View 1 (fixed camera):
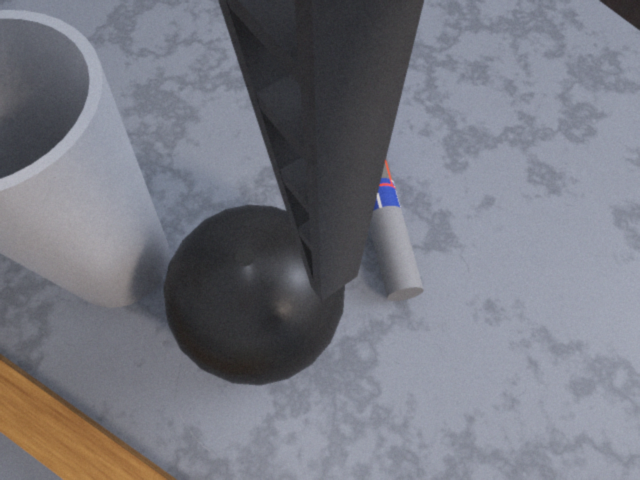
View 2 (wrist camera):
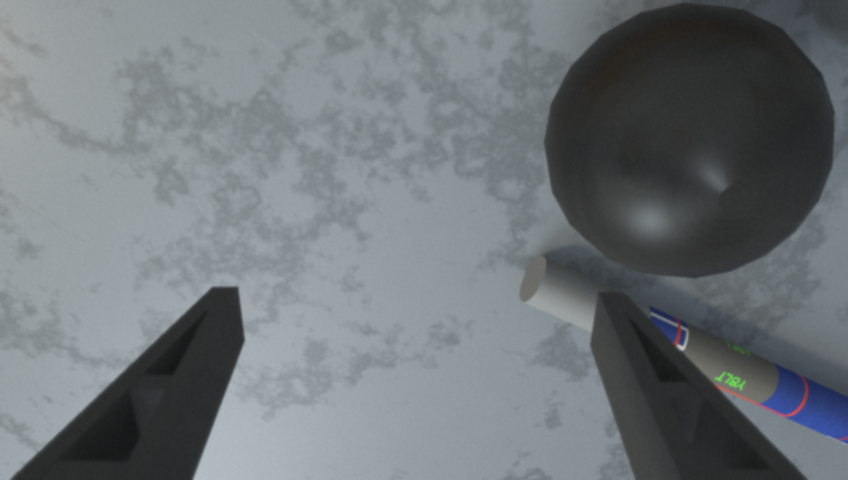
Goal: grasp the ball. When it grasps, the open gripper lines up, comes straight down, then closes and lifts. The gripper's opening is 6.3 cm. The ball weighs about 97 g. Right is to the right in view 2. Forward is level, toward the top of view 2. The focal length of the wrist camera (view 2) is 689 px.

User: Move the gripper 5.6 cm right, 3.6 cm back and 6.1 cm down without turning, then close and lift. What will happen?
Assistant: The fingers miss it, and close on air.

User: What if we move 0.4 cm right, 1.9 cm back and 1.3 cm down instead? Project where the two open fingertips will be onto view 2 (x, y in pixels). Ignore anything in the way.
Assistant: (288, 355) and (589, 359)

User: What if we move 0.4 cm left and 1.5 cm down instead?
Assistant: (239, 271) and (556, 276)

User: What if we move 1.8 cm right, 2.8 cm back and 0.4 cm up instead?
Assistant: (349, 447) and (676, 451)

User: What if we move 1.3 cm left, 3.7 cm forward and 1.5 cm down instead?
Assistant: (161, 86) and (525, 93)

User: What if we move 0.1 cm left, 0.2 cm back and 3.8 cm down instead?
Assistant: (279, 230) and (553, 234)
